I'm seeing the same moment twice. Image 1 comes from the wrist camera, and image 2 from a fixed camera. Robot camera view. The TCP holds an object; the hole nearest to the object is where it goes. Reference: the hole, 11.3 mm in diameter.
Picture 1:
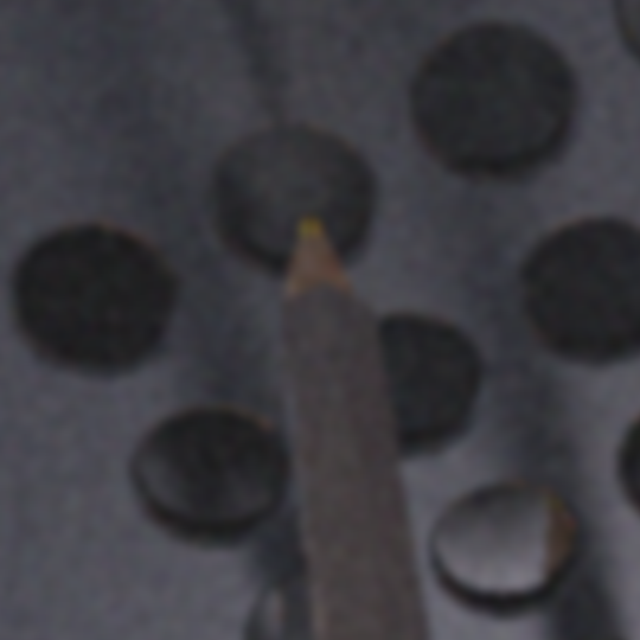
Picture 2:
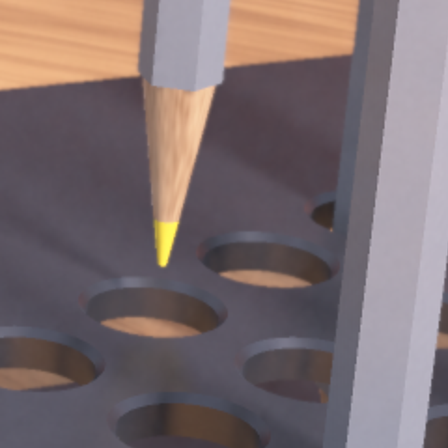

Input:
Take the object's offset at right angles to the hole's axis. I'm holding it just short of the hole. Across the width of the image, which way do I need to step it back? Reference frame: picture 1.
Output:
To the left.
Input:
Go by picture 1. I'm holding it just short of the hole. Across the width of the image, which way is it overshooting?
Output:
To the right.
